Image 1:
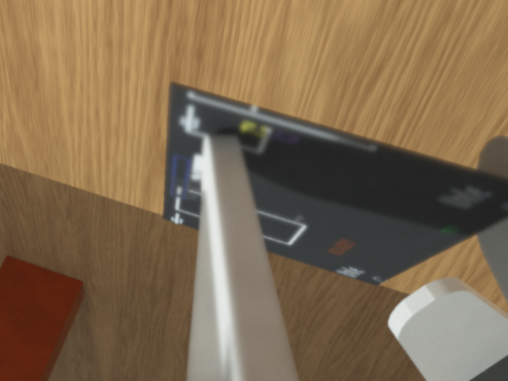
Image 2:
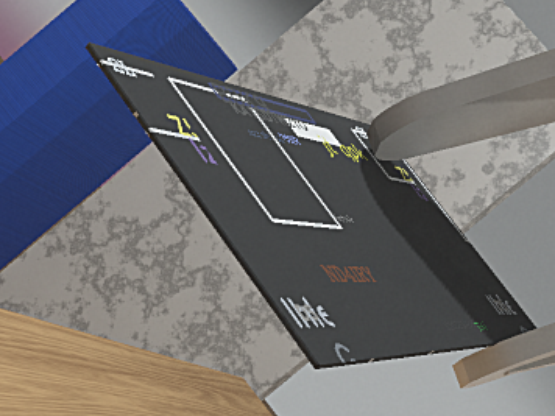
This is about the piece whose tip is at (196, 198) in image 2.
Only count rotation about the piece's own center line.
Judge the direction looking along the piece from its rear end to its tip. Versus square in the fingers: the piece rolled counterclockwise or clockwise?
Clockwise
